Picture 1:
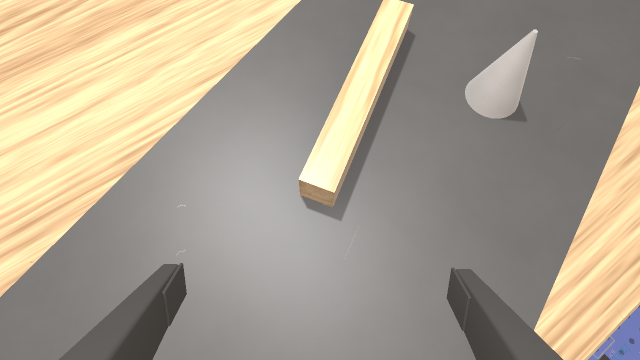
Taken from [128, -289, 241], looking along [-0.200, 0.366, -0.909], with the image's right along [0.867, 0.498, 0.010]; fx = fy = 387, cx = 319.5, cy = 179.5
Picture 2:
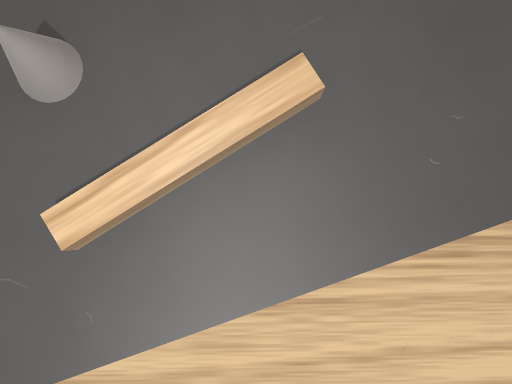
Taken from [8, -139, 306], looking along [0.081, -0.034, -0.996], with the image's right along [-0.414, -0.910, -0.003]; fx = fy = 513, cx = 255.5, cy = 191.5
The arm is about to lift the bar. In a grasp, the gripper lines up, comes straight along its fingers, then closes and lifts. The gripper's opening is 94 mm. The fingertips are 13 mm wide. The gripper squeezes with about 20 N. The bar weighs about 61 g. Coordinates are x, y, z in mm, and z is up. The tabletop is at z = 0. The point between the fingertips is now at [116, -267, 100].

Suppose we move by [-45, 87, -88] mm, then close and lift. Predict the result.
It's held firmly, and lifts cleanly.
